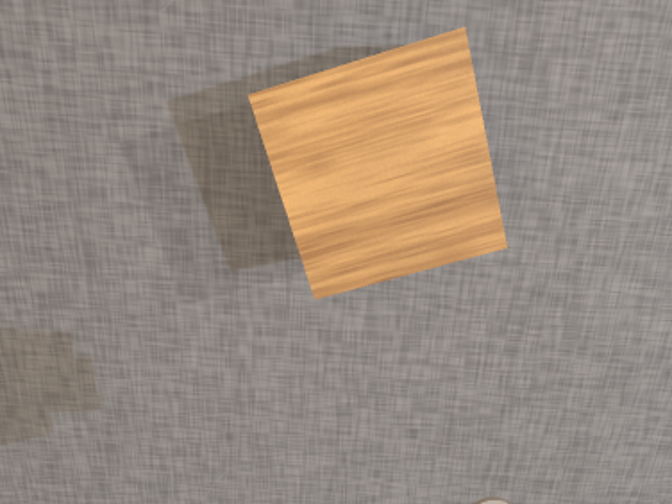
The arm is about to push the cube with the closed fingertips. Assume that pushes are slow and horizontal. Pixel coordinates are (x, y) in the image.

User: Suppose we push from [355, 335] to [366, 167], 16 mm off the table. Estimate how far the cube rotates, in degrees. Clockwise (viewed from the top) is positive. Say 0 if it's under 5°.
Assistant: 18
